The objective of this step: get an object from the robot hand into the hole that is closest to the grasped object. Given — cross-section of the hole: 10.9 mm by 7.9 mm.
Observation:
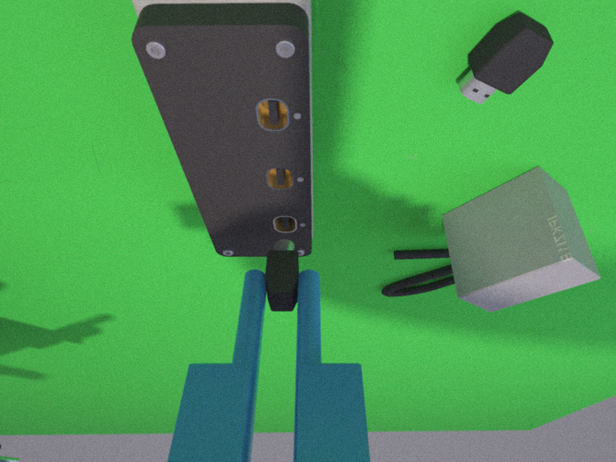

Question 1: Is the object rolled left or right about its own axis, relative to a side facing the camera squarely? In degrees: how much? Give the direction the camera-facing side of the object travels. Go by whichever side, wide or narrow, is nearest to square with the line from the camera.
left, 4.8 degrees
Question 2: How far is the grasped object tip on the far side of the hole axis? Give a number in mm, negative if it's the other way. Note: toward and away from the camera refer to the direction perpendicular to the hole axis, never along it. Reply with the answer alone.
3.9
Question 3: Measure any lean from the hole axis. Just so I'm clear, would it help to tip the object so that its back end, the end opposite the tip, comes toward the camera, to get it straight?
No
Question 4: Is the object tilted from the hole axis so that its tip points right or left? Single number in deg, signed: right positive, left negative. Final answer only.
0.8
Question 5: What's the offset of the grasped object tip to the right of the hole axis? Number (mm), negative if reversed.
0.2
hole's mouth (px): (285, 224)
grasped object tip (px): (284, 248)
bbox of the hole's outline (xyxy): [274, 216, 295, 231]
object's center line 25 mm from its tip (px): (281, 301)
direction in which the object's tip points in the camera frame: [0.00, -0.69, 0.72]
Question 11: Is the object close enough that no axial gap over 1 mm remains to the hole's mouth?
no
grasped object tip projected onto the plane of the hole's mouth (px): (285, 229)
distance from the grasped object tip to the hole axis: 3.9 mm
